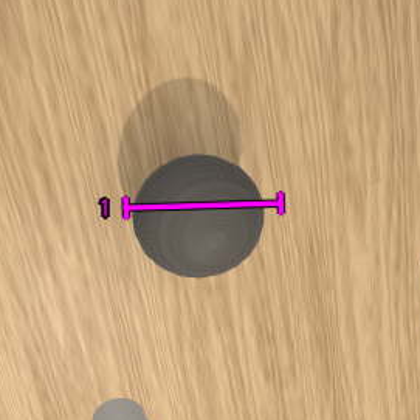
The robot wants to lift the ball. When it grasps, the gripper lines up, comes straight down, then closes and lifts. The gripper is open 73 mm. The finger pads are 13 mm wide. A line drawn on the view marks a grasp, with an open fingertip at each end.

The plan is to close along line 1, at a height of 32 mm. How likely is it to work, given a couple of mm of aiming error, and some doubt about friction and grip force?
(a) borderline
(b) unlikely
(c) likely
c
